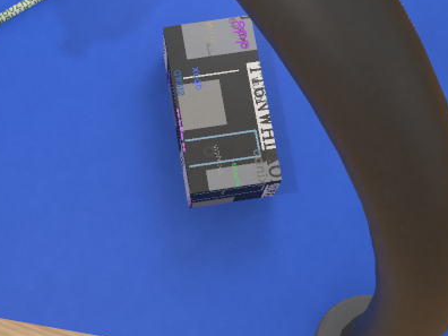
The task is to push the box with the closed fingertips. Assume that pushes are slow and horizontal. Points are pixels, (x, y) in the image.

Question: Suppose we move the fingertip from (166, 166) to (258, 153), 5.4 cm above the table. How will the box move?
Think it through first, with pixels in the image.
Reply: In the image, it goes mostly right.
The center of mass is at (219, 112). Projected to the push's height, it's at (220, 104).
The push's line passes below the center of mass.
Pushing right, below the center of mass, turns it counterclockwise.
Answer: It slides, and turns counterclockwise by about 40° (seen from above).
